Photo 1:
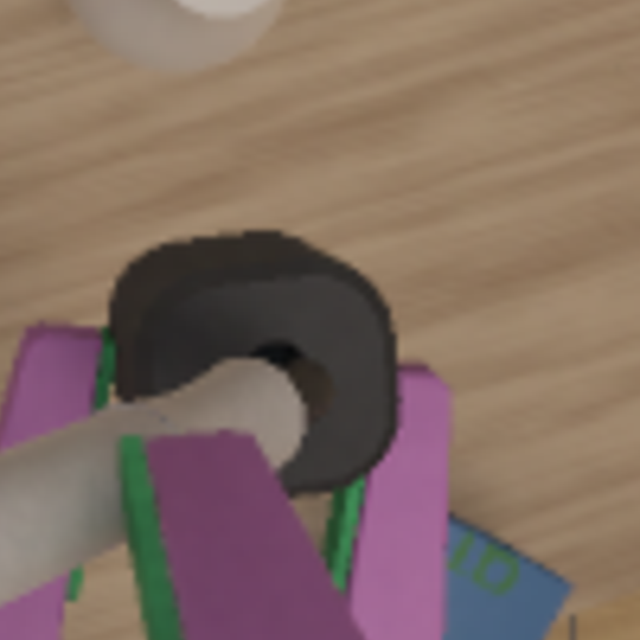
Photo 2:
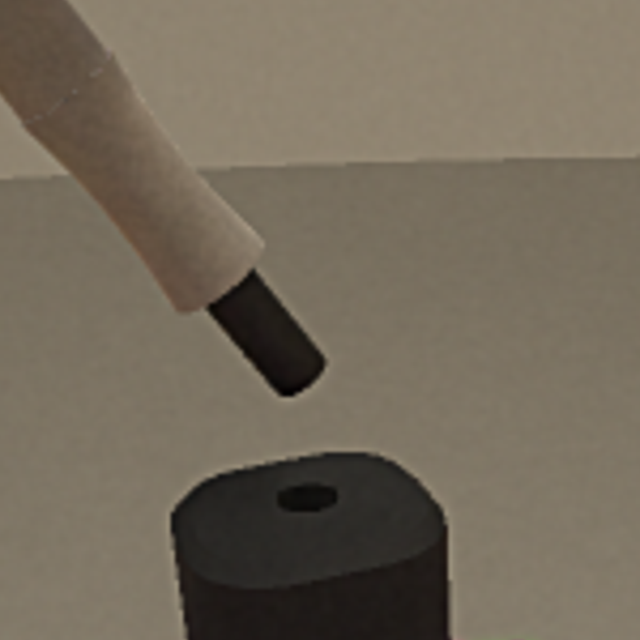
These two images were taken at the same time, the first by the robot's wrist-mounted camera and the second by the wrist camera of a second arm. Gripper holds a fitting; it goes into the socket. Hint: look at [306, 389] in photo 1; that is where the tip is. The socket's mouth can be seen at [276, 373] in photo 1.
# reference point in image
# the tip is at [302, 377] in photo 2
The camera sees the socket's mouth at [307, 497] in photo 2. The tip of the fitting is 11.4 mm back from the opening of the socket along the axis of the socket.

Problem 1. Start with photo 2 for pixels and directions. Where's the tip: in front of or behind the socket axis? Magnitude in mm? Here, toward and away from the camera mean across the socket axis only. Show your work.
Photo 2: tip at [302, 377], socket at [307, 497]
Photo 1: tip at [306, 389], socket at [276, 373]
Let g be the gap along the axis, d the offset away from photo 2's camera, and s the offset to the right in photo 2
s ≈ 0.4 mm
In photo 2 it looks 10.3 mm out along the axis: 0.89 g + 0.46 d = 10.3
In photo 1 it looks -0.7 mm across the axis (down is positive): -0.81 d - 0.59 s = -0.7
Solving: g = 11.3 mm, d = 0.6 mm
Final answer: Behind, 0.6 mm
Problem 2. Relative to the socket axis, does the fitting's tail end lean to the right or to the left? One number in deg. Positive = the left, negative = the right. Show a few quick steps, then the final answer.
Tip at [302, 377]
30 mm back along its center line: [82, 108]
If it were straight, that would be at [276, 29]
The difference has a component of 198.1 px to the left
At about 12.6 px/mm, that's 198.1 / 12.6 = 15.7 mm
Its tail end leans asin(15.7 / 30) = 32° that way, so its tip points to the right
Final answer: 32
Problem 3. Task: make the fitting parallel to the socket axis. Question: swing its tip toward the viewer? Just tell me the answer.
Yes
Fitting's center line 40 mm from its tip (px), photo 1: [77, 493]
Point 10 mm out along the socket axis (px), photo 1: [297, 392]
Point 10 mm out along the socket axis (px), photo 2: [298, 394]
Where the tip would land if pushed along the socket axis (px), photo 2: [311, 494]
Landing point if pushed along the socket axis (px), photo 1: [282, 368]
